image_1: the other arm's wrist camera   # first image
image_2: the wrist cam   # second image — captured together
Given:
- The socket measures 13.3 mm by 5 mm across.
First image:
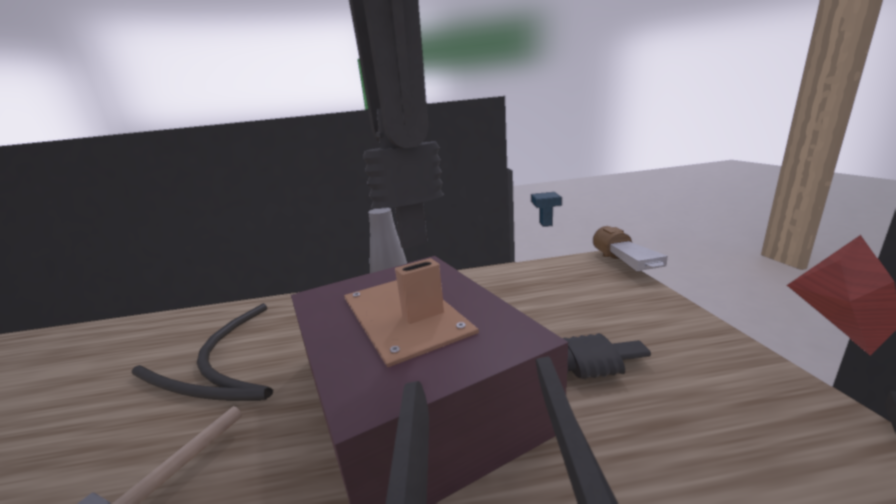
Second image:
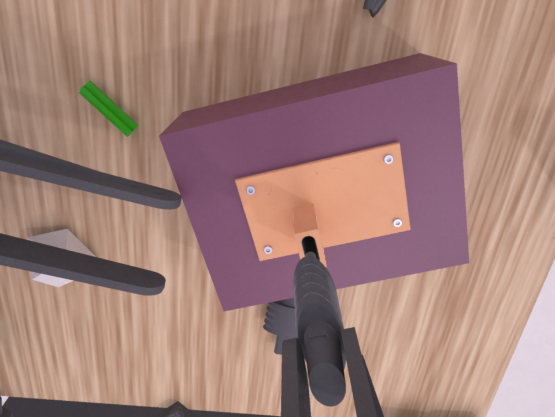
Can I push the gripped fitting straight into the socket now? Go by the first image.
Yes. It's lined up and straight, so guide it straight in.
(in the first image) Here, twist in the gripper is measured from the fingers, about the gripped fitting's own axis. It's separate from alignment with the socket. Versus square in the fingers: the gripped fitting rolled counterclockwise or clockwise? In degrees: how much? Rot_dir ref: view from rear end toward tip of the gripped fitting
0°
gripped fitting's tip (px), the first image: (414, 244)
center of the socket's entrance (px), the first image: (417, 266)
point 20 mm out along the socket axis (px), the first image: (411, 222)
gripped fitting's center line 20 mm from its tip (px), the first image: (408, 199)
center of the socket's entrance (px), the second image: (310, 251)
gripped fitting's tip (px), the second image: (312, 265)
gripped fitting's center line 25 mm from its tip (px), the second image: (317, 308)
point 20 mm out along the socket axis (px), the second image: (314, 280)
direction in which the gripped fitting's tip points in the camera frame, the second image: [0.00, -0.42, 0.91]
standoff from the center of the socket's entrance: 10 mm
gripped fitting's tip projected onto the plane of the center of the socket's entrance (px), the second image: (310, 251)
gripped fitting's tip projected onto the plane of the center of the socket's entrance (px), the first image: (417, 266)
